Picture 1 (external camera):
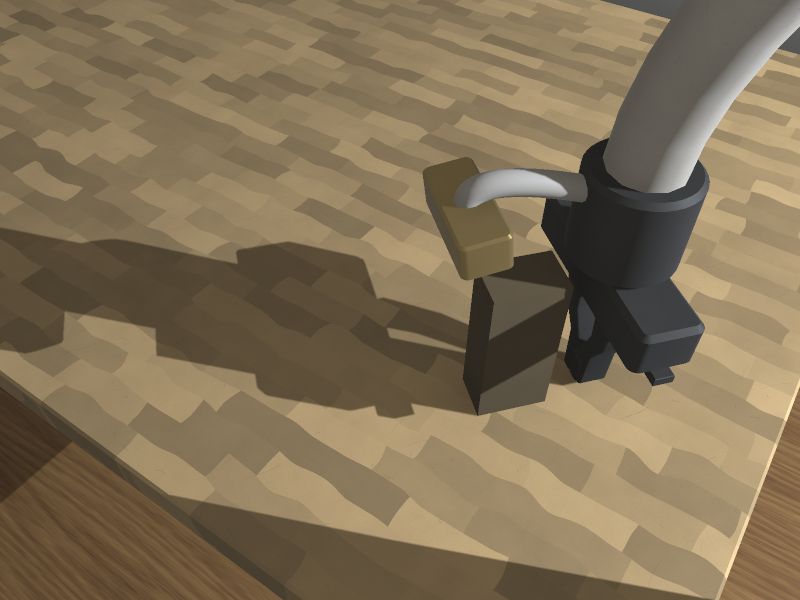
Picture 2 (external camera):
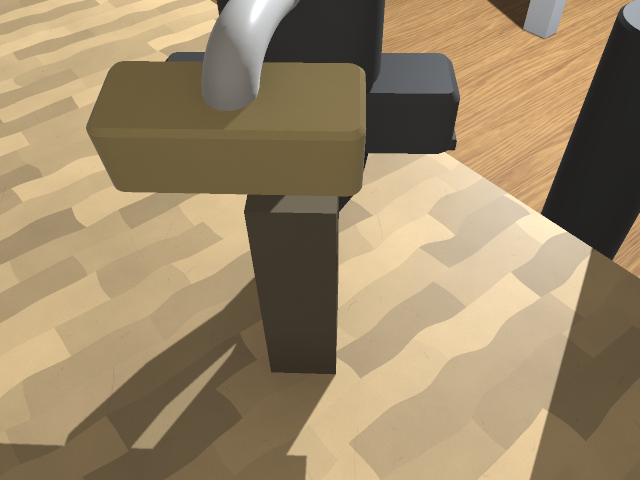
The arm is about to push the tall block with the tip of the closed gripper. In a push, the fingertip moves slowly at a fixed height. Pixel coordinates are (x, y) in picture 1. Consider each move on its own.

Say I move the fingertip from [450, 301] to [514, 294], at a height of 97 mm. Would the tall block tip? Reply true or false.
true

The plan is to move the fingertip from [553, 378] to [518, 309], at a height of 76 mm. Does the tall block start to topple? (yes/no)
yes
